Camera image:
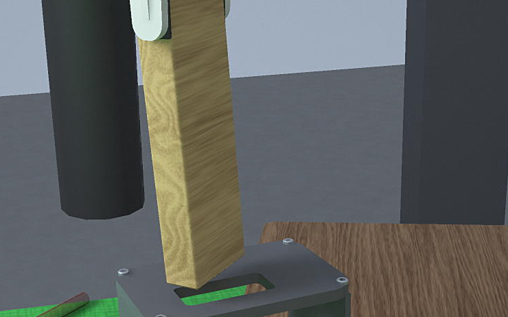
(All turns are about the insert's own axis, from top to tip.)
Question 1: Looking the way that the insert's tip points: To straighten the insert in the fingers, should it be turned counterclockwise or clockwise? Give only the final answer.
counterclockwise

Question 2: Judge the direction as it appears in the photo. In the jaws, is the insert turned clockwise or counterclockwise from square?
clockwise
